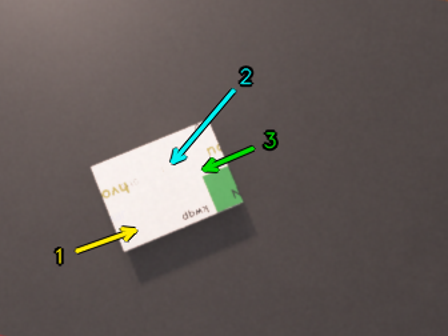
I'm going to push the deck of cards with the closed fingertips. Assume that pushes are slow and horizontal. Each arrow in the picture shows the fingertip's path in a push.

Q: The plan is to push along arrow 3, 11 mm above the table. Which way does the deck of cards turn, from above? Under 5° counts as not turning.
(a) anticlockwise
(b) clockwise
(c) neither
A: c
